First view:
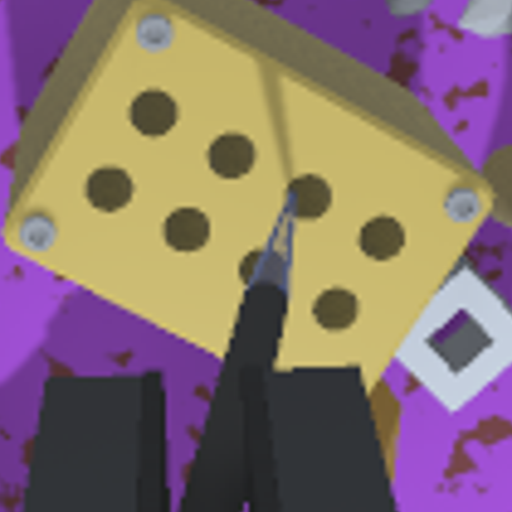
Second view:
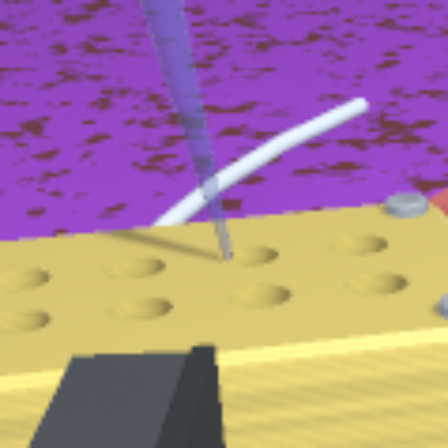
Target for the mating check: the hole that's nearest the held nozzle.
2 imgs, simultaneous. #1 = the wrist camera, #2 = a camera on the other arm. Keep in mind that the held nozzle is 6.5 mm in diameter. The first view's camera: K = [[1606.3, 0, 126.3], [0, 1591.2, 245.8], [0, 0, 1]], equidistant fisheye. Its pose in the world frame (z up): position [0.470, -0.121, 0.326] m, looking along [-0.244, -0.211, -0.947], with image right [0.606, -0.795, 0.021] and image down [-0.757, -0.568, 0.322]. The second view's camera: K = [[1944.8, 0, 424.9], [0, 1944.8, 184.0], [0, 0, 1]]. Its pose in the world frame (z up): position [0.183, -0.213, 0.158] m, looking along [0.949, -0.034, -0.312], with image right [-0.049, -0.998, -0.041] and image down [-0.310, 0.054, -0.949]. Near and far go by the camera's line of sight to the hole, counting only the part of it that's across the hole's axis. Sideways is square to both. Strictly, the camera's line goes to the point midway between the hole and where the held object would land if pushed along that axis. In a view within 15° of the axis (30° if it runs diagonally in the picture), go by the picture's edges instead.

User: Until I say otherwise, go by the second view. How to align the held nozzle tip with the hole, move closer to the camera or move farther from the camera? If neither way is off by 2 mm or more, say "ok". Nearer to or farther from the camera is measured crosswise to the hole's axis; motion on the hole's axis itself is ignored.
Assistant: ok

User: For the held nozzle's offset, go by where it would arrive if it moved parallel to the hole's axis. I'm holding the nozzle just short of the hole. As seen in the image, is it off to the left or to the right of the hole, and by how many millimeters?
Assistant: To the left, 2.5 mm

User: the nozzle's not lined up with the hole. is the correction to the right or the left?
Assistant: to the right

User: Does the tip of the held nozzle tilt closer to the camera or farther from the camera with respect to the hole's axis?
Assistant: farther

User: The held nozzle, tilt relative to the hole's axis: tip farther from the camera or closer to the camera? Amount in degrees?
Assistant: farther, 6°
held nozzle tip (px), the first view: [292, 194]
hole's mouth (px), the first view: [308, 197]
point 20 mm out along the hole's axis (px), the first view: [324, 234]
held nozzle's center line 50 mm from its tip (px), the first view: [266, 296]
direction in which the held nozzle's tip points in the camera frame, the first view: [0.17, -0.32, 0.93]
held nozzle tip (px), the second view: [228, 258]
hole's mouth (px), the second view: [247, 256]
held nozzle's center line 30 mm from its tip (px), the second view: [174, 53]
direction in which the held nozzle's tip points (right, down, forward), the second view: [0.19, 0.89, 0.42]
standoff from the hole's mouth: 0.3 mm
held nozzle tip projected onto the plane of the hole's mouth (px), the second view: [228, 260]
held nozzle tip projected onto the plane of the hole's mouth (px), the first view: [292, 194]

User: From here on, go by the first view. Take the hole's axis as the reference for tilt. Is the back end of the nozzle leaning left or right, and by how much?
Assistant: Left, 10°

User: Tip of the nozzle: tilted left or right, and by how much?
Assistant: Right by 10°

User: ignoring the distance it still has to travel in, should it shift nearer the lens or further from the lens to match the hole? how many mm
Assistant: further from the lens, 1.6 mm

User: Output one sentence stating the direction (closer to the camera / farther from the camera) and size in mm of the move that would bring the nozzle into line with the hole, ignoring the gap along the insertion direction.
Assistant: Move it 1.6 mm farther from the camera.

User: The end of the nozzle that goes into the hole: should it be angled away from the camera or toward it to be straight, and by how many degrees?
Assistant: Toward the camera, 5°

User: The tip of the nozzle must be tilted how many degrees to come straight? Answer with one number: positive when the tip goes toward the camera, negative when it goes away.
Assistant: +5°
